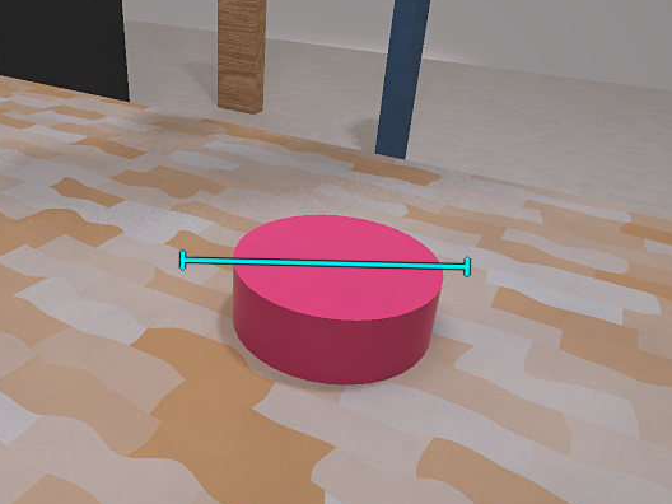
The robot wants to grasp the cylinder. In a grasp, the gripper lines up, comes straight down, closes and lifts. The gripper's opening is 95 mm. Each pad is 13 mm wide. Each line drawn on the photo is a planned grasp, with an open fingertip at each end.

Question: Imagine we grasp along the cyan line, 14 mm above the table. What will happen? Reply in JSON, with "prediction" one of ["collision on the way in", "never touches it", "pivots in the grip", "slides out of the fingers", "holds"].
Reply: {"prediction": "holds"}
